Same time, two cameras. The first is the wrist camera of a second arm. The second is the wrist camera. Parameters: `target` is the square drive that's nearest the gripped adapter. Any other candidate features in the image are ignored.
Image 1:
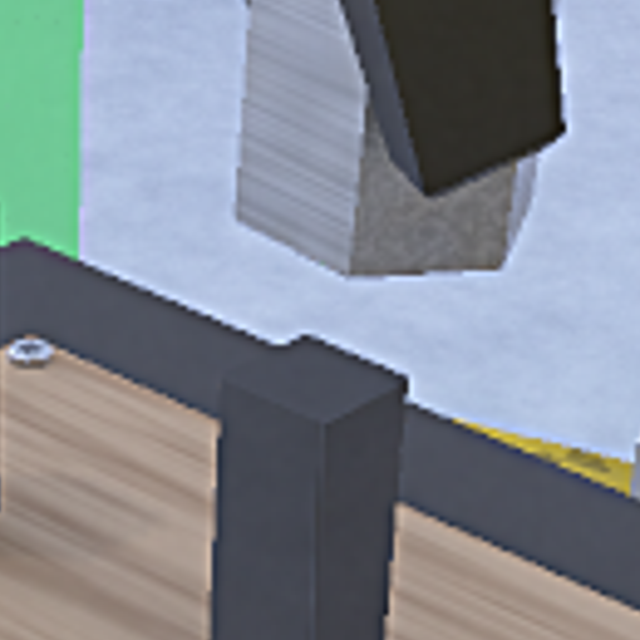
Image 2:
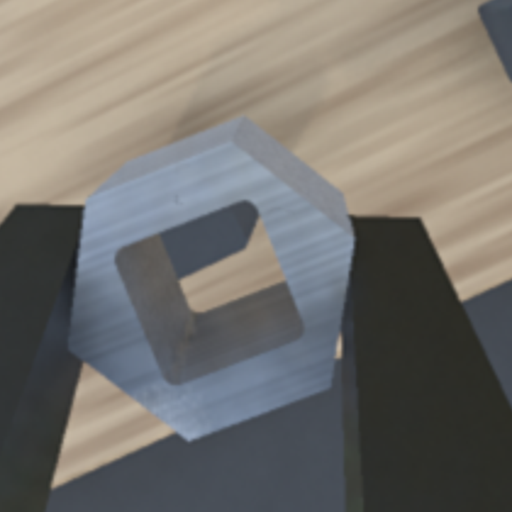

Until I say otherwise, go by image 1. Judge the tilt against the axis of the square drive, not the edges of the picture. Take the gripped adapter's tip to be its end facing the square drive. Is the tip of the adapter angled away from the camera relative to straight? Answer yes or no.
yes
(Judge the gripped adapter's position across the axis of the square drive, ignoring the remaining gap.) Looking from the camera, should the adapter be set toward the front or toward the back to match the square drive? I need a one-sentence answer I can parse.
It should be set toward the back.
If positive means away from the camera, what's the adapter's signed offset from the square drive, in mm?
-5.9 mm
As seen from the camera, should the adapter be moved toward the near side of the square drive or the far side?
far
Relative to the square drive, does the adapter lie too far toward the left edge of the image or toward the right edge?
It lies too far toward the right edge.
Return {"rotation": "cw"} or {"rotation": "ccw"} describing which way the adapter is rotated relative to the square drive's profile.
{"rotation": "cw"}
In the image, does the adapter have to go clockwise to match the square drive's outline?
No.
